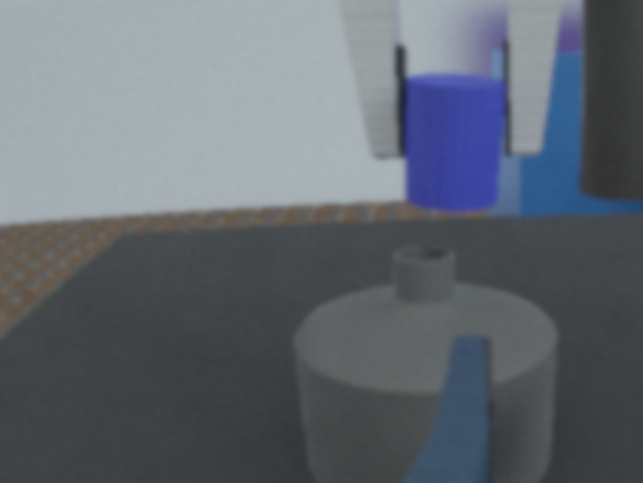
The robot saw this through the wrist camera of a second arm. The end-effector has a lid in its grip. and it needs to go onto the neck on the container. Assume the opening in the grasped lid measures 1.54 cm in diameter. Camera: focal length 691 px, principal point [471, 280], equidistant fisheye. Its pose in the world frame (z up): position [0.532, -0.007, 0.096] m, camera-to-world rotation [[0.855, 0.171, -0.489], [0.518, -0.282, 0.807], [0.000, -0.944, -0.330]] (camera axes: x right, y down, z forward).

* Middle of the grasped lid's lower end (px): [450, 197]
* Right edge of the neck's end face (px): [454, 252]
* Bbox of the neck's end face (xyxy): [392, 244, 454, 262]
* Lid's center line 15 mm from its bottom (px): [454, 129]
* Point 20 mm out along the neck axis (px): [421, 164]
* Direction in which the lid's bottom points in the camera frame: [-0.06, 0.91, 0.41]
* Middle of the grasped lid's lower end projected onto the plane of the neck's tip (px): [451, 254]
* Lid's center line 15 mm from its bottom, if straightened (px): [450, 127]
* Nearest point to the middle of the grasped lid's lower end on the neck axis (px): [422, 196]
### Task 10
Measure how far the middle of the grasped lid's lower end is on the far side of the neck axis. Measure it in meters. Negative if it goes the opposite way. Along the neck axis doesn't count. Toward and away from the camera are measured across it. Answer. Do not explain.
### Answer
-0.0014
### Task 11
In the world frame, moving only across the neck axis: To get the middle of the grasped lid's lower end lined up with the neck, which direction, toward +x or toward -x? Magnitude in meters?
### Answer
0.0058 m -x
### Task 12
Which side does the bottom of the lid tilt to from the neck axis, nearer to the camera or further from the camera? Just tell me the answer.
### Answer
Further
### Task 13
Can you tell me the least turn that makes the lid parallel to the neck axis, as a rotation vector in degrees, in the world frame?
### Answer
[-3, -6, 0]
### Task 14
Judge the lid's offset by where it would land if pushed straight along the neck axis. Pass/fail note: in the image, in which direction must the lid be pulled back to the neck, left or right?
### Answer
Left
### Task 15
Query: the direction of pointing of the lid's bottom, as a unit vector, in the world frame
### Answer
[-0.10, 0.05, -0.99]
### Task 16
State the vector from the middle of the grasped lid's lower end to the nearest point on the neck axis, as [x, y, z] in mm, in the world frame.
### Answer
[-5.8, -2.3, 0.0]
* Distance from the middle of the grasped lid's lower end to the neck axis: 0.0063 m
